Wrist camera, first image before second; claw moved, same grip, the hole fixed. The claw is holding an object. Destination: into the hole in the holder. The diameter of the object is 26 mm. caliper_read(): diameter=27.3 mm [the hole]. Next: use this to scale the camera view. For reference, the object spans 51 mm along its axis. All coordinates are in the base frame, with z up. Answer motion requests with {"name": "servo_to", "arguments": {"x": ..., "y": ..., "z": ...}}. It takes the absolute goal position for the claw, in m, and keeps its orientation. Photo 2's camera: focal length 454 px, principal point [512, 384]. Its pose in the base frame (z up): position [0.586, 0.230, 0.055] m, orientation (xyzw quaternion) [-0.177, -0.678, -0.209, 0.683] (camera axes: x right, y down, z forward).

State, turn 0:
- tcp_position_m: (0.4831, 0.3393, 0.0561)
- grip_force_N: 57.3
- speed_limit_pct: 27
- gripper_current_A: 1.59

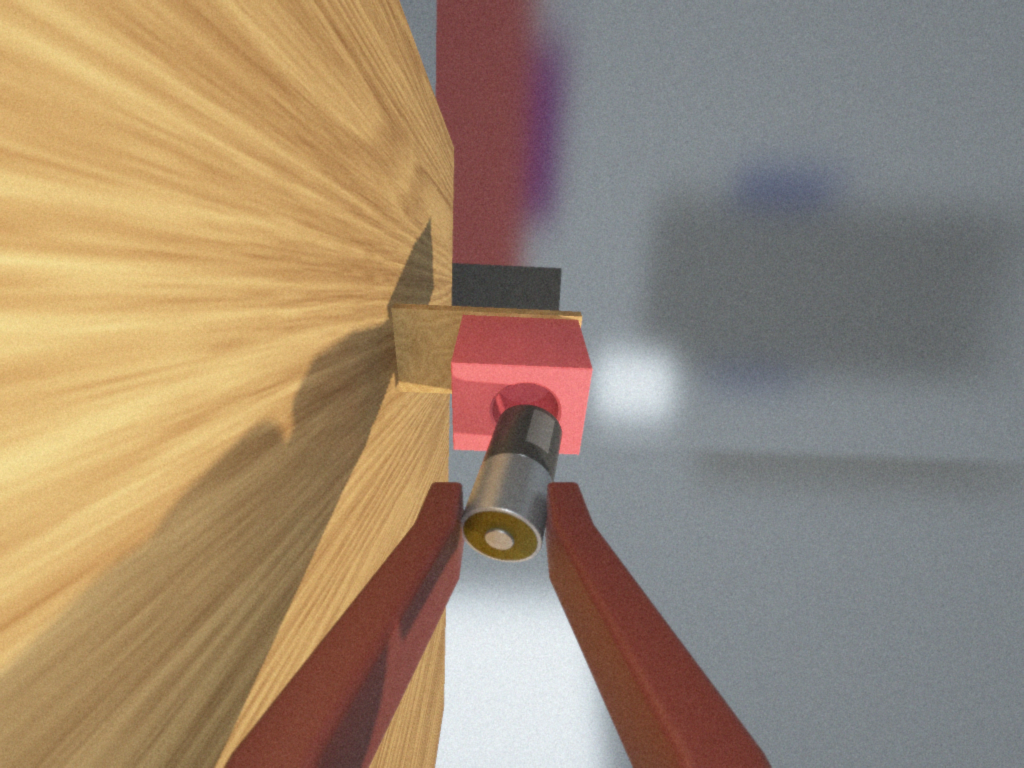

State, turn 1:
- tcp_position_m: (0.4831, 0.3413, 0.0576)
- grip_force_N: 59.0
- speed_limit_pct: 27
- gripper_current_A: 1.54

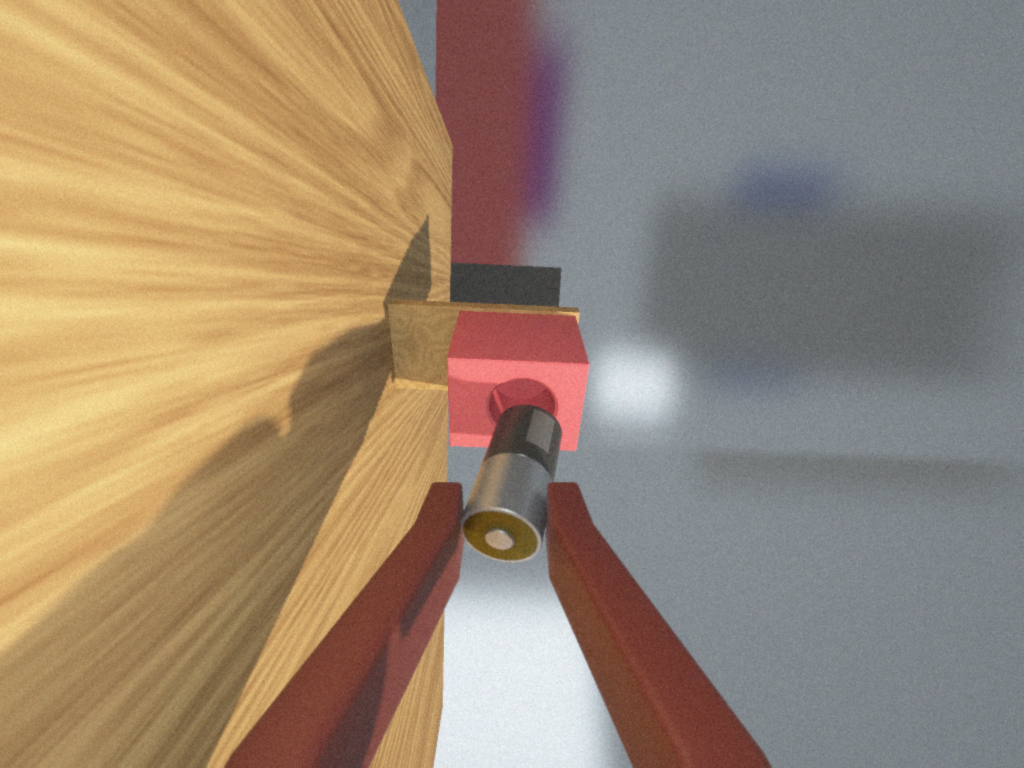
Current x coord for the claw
0.4831

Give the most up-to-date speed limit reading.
27%

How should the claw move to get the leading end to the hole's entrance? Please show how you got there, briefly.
Now at (0.4831, 0.3413, 0.0576)
Move by (-0.0102, -0.0031, -0.0030)
x: 0.4831 - 0.0102 = 0.4729
y: 0.3413 - 0.0031 = 0.3382
z: 0.0576 - 0.0030 = 0.0546
=> {"name": "servo_to", "arguments": {"x": 0.4729, "y": 0.3382, "z": 0.0546}}

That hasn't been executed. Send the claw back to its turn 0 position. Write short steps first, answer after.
Now at (0.4831, 0.3413, 0.0576)
Move by (0.0000, -0.0020, -0.0015)
x: 0.4831 + 0.0000 = 0.4831
y: 0.3413 - 0.0020 = 0.3393
z: 0.0576 - 0.0015 = 0.0561
=> {"name": "servo_to", "arguments": {"x": 0.4831, "y": 0.3393, "z": 0.0561}}

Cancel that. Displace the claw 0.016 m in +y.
{"name": "servo_to", "arguments": {"x": 0.4831, "y": 0.3573, "z": 0.0576}}
